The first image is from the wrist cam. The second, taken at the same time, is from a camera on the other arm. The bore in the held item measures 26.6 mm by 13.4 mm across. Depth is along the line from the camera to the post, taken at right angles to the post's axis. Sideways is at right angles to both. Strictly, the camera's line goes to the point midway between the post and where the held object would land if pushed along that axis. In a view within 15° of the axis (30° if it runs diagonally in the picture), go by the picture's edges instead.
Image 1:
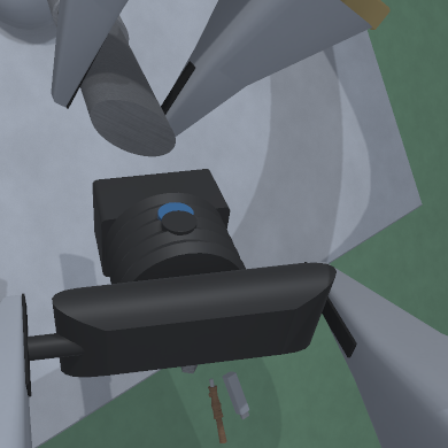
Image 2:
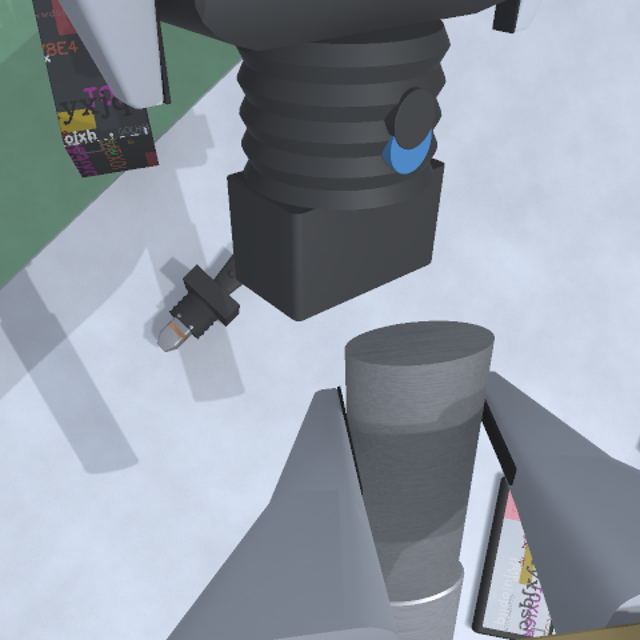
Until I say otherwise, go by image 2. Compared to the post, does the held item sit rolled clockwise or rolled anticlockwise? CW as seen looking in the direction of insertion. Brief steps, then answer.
Across its leading end, its midline runs from (263, 300) to (398, 245)
Matched to the post, that would run from (246, 275) to (422, 266)
So it's rolled about 33° anticlockwise
Final answer: anticlockwise

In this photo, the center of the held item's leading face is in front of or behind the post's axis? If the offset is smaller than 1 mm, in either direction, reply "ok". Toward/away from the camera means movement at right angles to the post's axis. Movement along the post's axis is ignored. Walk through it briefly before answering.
Image 2: leading end at (335, 270), post at (419, 342)
Image 1: leading end at (150, 202), post at (134, 129)
Let g be the gap along the axis, d the offset away from image 2's camera, and s the offset to the right in image 2
s ≈ -14.6 mm
In image 2 it looks 11.7 mm out along the axis: 0.82 g + 0.57 d + 0.05 s = 11.7
In image 1 it looks -3.6 mm across the axis (right is positive): -0.91 d - 0.41 s = -3.6
Solving: g = 7.8 mm, d = 10.5 mm
Final answer: behind

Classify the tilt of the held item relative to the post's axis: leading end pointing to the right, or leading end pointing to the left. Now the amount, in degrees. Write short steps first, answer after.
Leading end at (335, 270)
30 mm back along its center line: (340, 86)
If it were straight, that would be at (329, 86)
The difference has a component of 11.7 px to the right
At about 6.88 px/mm, that's 11.7 / 6.88 = 1.7 mm
Its back end leans asin(1.7 / 30) = 3° that way, so its leading end points to the left
Final answer: 3 deg left

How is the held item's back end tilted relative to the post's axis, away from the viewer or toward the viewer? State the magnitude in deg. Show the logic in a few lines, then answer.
If it were straight, the held item would be seen about 61° from end-on
It's seen about 61° from end-on
Its back end leans 61 - 61 = 0°
Final answer: 0 deg

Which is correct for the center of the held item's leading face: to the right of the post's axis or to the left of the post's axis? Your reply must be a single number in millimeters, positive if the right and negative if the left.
-14.6
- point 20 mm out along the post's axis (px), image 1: (152, 173)
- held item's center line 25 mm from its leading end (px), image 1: (170, 262)
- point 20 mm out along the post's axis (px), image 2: (427, 232)
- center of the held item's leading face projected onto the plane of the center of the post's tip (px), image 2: (336, 308)
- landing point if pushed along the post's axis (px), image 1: (143, 186)
